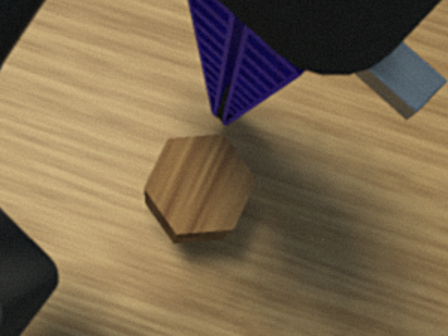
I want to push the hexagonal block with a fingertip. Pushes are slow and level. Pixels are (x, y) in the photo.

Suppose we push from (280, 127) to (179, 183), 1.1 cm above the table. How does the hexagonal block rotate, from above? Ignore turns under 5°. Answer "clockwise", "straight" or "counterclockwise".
counterclockwise
